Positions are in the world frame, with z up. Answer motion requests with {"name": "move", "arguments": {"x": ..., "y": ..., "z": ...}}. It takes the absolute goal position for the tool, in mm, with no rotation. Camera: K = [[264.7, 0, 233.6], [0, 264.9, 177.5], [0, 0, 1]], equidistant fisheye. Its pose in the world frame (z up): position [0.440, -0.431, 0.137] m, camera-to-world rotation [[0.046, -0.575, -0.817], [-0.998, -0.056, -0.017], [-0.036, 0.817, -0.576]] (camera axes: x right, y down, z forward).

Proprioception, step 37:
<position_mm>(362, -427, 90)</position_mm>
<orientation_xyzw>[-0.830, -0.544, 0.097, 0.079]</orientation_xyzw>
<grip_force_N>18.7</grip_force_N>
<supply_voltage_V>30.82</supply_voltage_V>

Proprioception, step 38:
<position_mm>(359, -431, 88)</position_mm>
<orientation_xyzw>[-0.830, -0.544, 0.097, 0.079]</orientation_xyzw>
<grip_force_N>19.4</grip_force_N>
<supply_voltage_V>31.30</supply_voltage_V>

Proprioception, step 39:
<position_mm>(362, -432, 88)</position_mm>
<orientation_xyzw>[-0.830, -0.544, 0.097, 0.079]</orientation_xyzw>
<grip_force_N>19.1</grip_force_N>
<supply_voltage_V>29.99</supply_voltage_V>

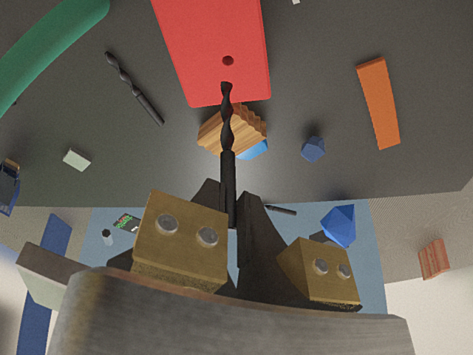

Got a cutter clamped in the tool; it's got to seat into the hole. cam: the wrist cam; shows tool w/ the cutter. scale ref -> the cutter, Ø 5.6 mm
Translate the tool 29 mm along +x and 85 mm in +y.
{"name": "move", "arguments": {"x": 391, "y": -347, "z": 88}}
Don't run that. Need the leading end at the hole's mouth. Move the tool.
{"name": "move", "arguments": {"x": 363, "y": -432, "z": 69}}
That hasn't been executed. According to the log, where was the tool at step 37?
(362, -427, 90)
